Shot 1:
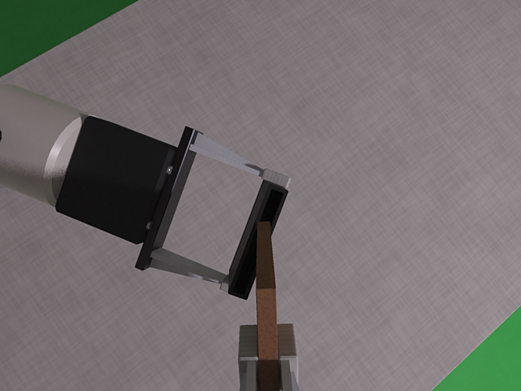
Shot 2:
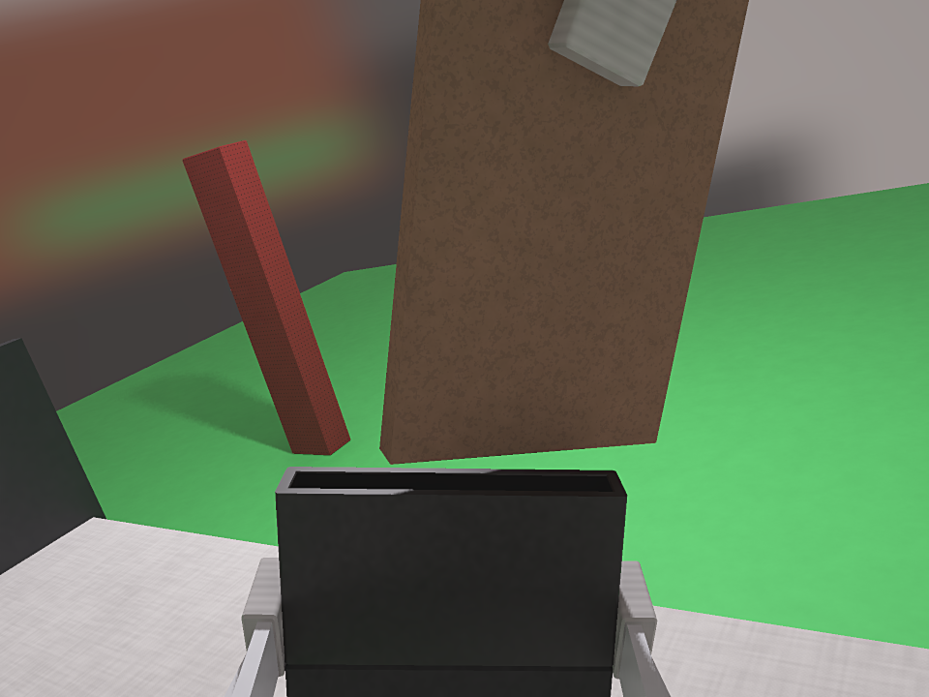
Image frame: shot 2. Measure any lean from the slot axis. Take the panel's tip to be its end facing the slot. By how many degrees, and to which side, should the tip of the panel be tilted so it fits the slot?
6° to the right
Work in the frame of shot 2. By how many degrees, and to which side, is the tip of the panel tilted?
6° to the left
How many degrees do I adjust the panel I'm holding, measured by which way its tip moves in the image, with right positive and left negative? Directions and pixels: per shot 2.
6°
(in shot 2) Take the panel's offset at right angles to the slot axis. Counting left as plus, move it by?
14 mm
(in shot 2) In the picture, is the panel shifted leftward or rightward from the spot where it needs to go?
It's shifted rightward.
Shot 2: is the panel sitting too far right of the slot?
yes
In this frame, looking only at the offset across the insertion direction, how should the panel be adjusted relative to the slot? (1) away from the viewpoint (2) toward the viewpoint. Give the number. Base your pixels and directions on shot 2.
2
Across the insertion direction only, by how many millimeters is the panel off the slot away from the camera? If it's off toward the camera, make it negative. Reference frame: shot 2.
+10 mm
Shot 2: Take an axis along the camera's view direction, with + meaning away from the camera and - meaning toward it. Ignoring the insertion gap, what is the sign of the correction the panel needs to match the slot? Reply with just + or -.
-
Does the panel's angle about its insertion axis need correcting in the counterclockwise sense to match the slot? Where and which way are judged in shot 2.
No.
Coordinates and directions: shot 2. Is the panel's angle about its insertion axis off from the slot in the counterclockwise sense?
Yes.
